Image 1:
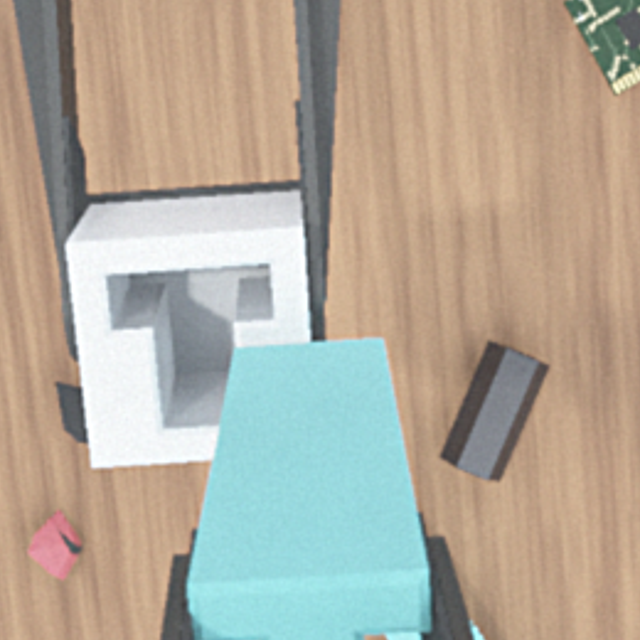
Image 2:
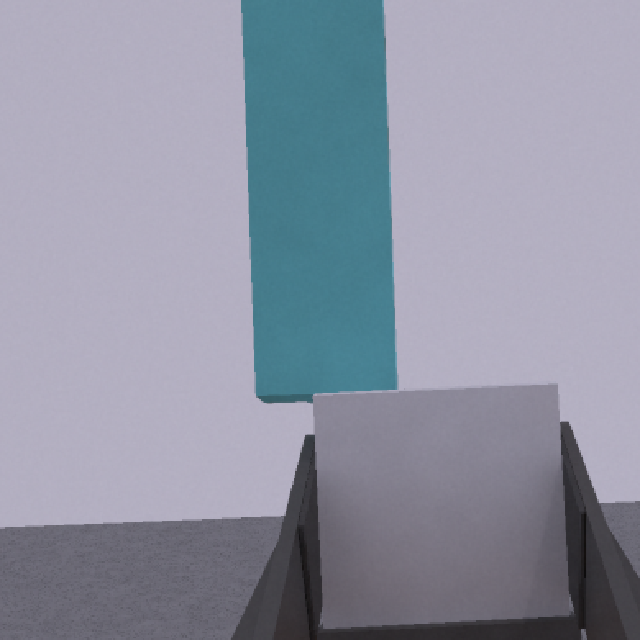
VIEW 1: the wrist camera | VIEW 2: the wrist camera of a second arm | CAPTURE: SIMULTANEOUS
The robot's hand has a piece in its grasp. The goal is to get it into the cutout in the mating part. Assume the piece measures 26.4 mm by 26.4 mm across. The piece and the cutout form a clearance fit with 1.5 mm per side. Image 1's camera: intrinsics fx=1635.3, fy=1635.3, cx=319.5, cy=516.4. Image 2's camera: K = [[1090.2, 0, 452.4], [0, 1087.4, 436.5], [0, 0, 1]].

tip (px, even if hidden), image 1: (313, 412)
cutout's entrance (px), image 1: (194, 350)
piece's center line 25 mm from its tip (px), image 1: (313, 451)
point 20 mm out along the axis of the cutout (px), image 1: (188, 381)
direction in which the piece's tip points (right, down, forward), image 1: [-0.01, -0.32, 0.95]
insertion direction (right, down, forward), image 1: [-0.02, -0.35, 0.94]
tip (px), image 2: (333, 402)
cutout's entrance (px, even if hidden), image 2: (435, 396)
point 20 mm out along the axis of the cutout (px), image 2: (430, 290)
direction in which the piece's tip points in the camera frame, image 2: [0.04, 1.00, 0.00]
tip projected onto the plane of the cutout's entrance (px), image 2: (333, 405)
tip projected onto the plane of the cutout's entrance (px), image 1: (313, 411)

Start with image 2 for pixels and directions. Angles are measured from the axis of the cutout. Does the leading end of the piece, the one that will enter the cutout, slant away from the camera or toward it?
away

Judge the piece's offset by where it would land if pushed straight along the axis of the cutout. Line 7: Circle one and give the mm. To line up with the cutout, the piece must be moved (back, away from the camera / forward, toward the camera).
Forward, toward the camera, 13.7 mm

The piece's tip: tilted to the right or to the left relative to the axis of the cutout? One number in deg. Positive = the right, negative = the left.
-1
